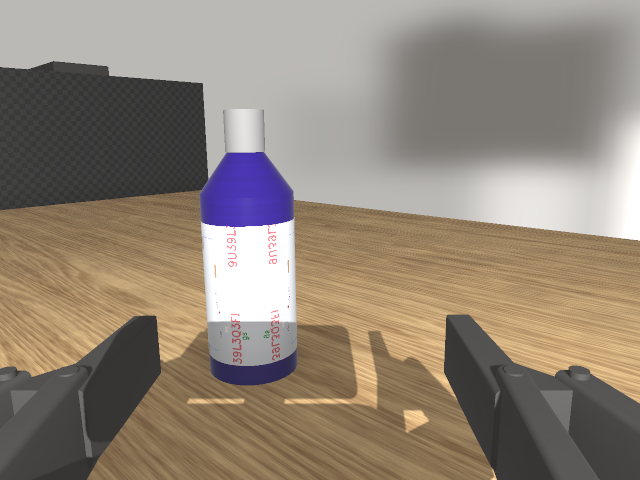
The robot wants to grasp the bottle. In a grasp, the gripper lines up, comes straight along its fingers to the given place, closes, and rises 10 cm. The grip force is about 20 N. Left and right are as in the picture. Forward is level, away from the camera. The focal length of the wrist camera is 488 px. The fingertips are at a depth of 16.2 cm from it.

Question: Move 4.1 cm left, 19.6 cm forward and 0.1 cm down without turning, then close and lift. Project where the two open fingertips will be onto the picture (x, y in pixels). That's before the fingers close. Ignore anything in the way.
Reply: [189, 234] and [319, 233]

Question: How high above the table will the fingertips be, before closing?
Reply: 10.4 cm

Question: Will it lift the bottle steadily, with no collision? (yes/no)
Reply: yes

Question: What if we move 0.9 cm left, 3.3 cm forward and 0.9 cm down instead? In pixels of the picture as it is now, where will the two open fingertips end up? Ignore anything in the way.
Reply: [165, 331] and [401, 330]

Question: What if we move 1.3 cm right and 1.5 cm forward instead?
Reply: [207, 327] and [471, 327]

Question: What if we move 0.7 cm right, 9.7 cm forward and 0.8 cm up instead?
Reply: [230, 253] and [412, 252]
